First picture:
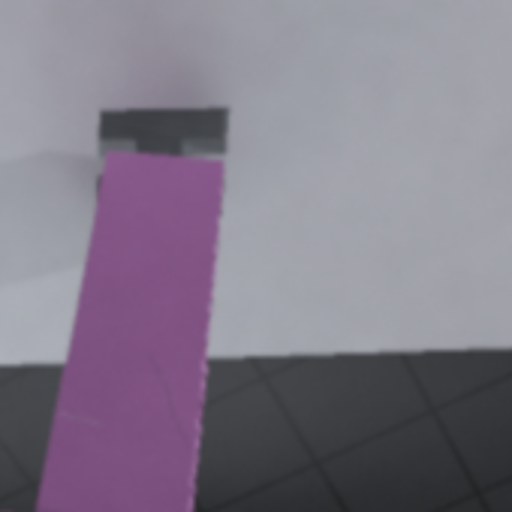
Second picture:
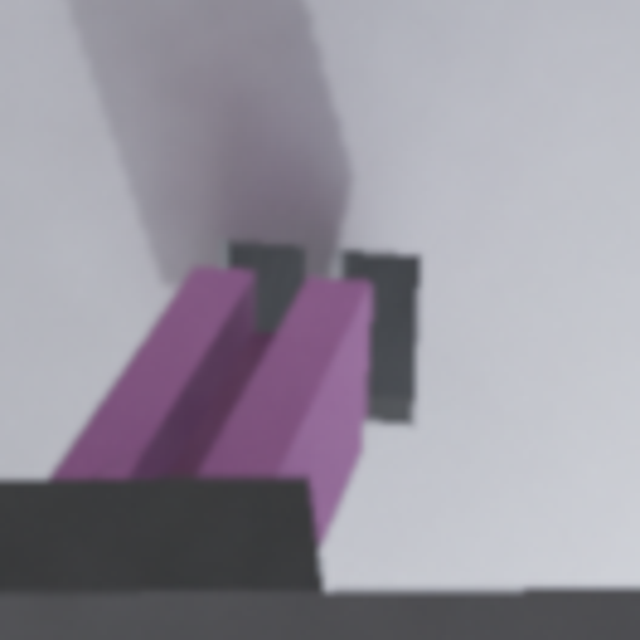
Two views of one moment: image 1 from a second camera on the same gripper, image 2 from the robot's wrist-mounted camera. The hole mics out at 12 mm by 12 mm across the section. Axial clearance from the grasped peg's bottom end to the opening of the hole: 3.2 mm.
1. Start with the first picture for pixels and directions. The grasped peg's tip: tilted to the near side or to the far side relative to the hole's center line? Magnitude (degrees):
near side, 1°
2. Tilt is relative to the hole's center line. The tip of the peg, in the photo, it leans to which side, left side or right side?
right
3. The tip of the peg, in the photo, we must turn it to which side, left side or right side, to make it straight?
left
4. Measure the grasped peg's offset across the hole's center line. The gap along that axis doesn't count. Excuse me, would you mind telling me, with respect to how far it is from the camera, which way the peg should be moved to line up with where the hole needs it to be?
Nearer the camera
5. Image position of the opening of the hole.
[161, 165]
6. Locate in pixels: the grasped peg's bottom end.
[163, 202]
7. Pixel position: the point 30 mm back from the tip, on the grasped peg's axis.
[131, 423]
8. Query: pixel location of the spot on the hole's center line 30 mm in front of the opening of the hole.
[205, 359]
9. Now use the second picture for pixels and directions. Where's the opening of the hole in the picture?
[319, 334]
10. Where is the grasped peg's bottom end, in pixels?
[279, 357]
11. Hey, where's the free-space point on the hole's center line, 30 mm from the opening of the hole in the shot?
[255, 634]
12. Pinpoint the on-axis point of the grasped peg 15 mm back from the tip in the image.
[229, 450]
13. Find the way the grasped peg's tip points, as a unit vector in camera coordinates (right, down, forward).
[0.21, -0.28, 0.94]
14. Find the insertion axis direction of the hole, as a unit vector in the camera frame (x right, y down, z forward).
[0.15, -0.47, 0.87]
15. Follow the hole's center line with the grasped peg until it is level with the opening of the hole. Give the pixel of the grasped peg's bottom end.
[286, 330]
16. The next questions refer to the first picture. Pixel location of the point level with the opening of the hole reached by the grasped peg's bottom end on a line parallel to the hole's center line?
[159, 183]
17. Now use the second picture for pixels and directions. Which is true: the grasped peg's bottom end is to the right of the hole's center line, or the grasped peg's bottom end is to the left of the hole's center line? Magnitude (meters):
left, 0.002 m
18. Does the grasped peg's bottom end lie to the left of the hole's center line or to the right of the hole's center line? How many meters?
left, 0.002 m
